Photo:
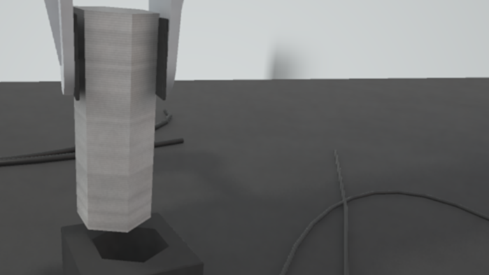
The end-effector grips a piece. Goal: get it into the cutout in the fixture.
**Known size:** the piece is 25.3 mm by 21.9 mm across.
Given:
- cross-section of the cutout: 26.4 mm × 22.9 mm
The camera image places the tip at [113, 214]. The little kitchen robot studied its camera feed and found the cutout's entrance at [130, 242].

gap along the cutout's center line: 7.0 mm
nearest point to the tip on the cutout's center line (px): [130, 223]
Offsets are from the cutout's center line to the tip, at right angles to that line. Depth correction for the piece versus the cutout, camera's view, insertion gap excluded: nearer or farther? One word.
nearer
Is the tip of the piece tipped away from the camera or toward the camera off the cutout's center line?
away
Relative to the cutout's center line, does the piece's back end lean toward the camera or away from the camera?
toward
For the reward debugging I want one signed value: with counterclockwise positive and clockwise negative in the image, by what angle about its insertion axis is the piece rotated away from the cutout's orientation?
3°
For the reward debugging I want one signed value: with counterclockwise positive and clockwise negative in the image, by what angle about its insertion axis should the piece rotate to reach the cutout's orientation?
-3°
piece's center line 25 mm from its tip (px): [114, 146]
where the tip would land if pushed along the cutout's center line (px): [114, 232]
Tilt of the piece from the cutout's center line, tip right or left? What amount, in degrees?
left, 1°
